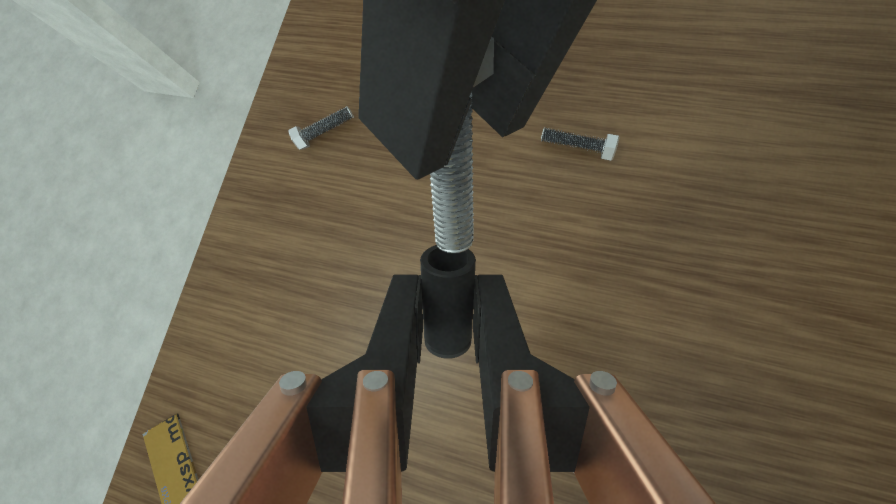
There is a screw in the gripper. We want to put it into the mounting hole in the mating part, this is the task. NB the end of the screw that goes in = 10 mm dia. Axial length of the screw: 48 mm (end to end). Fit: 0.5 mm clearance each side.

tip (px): (454, 241)
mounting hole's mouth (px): (447, 258)
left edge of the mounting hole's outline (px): (427, 258)
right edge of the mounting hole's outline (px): (468, 258)
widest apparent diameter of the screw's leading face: 37 px
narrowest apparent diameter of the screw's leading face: 23 px
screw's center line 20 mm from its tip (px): (451, 171)
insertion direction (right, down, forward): [0.00, 0.80, 0.60]
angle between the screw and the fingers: 25.7°
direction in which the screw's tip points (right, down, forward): [0.05, 0.78, 0.63]
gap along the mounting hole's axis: 6.7 mm
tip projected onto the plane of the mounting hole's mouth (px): (454, 262)

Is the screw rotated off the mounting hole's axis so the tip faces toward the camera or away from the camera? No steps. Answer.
away

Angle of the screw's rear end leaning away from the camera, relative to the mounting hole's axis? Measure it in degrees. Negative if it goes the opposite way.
-2.4

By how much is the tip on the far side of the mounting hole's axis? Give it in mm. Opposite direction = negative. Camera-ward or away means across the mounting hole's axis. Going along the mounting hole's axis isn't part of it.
-1.7

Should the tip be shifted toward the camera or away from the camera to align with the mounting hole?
away
